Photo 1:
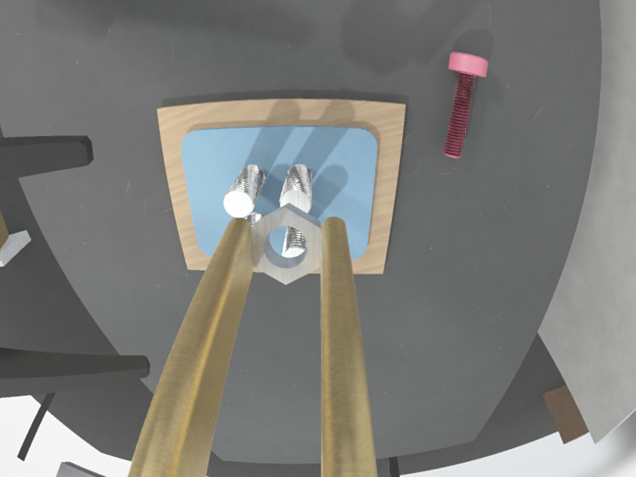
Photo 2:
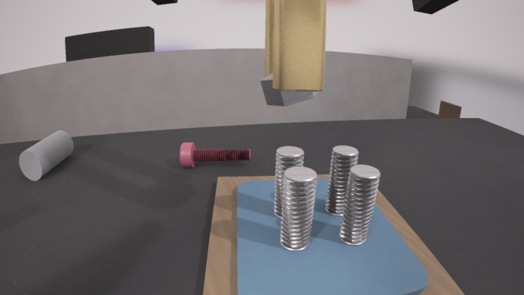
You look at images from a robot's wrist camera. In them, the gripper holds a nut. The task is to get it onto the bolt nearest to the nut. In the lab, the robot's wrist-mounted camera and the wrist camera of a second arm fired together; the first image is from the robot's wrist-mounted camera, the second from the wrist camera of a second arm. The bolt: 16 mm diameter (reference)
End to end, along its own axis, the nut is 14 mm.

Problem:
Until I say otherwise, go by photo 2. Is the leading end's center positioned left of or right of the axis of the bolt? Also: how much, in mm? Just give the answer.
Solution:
Right, 1.0 mm
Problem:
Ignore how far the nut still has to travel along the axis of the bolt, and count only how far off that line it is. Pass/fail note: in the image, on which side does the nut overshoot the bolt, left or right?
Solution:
Right
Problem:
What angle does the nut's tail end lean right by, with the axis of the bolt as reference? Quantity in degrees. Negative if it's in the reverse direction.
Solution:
-17
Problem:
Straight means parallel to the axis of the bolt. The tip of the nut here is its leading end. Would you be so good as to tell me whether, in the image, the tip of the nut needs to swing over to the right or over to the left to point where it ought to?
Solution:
It needs to swing 17° over to the left.
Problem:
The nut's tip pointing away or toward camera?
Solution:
away
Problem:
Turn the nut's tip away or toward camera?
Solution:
toward
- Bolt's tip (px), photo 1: [295, 204]
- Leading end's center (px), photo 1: [289, 238]
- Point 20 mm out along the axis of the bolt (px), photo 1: [292, 224]
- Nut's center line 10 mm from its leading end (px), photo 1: [286, 245]
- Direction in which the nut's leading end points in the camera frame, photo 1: [0.00, -0.26, 0.97]
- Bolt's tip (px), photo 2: [290, 150]
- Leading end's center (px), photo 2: [294, 97]
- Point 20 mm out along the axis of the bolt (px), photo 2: [291, 115]
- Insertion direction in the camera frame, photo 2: [-0.01, 0.94, 0.35]
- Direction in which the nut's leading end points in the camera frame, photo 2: [0.28, 0.89, 0.36]
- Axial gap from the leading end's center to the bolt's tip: 29.9 mm
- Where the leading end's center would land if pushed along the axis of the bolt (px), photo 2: [291, 150]
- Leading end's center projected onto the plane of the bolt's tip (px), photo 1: [294, 206]
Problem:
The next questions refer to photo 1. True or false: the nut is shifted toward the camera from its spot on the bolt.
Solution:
False
